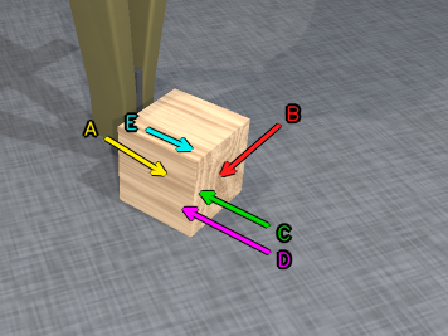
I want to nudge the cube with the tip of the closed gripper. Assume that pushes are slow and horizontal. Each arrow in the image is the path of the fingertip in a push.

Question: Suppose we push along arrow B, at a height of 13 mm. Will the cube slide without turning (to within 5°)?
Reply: No.
